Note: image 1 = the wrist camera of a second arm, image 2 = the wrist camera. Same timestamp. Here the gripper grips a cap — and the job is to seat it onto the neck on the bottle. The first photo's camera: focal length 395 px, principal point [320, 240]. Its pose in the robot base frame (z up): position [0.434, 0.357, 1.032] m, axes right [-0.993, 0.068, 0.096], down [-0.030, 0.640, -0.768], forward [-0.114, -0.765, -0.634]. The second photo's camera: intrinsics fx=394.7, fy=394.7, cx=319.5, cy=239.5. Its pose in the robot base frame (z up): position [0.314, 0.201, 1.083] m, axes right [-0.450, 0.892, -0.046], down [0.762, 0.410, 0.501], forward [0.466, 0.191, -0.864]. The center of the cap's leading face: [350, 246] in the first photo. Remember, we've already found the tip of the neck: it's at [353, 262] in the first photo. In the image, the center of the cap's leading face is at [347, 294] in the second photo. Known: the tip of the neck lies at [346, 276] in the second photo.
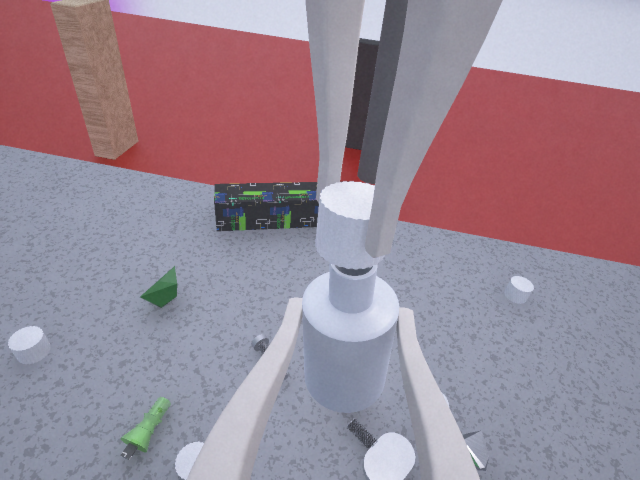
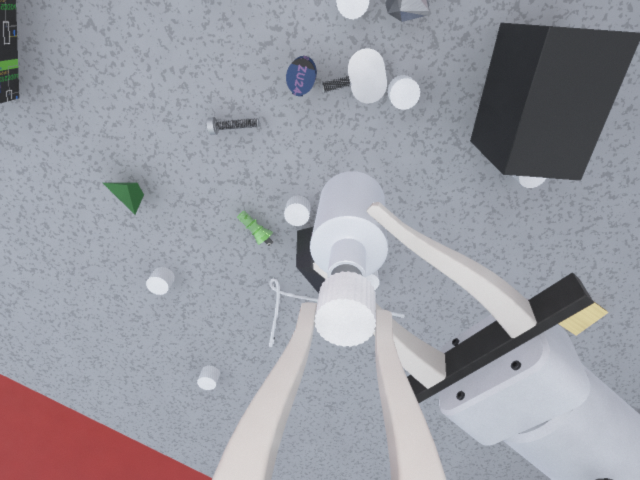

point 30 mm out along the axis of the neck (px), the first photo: [359, 192]
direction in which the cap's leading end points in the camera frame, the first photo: [-0.08, 0.81, 0.58]
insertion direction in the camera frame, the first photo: [-0.01, 0.78, 0.63]
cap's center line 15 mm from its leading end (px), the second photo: [345, 317]
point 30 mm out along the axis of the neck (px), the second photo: [342, 325]
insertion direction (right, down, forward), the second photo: [0.10, -0.56, 0.82]
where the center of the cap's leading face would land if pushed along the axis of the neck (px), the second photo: [348, 281]
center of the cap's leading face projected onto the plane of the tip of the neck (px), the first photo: [348, 266]

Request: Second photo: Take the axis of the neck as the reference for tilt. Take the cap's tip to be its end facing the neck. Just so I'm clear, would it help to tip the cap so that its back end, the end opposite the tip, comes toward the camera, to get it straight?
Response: No

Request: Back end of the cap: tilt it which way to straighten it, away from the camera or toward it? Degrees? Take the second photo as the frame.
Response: Away from the camera, 5°

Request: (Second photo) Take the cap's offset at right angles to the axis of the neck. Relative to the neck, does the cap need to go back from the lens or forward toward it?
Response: Forward toward the lens, 2.7 mm.

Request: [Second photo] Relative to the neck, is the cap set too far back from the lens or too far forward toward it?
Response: Too far back from the lens, 2.7 mm.

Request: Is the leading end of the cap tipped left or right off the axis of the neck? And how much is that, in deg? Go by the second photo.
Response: right, 1 degree

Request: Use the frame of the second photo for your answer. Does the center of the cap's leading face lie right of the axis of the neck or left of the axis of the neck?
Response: right
